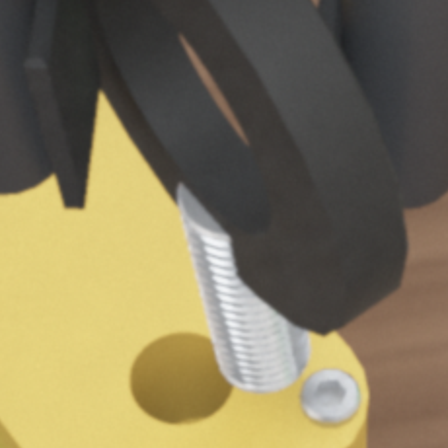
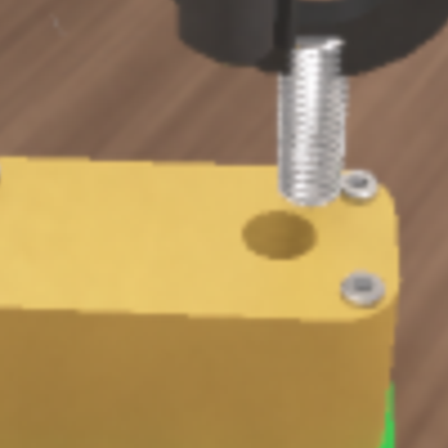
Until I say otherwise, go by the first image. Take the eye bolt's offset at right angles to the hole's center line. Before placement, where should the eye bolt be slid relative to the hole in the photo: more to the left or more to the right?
It should be slid more to the left.

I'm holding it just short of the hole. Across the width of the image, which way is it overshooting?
To the right.

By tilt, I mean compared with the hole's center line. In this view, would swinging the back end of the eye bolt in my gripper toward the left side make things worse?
Yes

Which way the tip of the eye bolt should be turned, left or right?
It should be turned to the left.

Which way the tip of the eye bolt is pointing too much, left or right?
It points too much to the right.
